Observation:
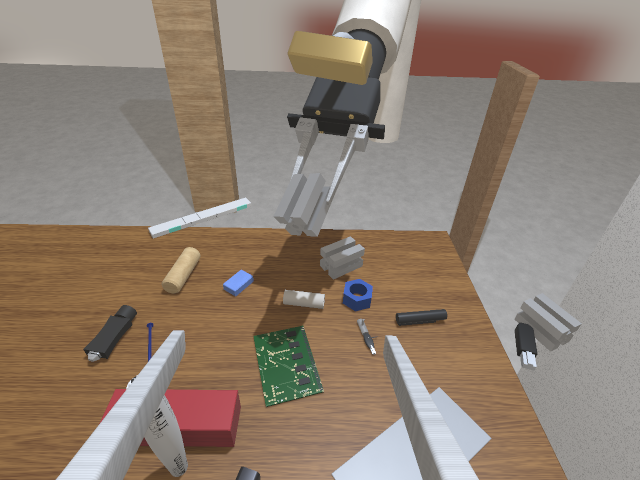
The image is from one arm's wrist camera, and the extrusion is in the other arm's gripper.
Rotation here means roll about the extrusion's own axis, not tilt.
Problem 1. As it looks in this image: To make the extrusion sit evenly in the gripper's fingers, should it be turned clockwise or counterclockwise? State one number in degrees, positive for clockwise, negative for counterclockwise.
21
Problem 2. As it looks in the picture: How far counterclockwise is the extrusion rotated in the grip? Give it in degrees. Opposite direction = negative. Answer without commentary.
21
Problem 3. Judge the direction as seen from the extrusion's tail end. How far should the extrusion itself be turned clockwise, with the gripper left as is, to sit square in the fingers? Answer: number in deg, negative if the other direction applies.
-21
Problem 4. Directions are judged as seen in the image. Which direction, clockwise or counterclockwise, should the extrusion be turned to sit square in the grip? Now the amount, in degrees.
clockwise, 21 degrees
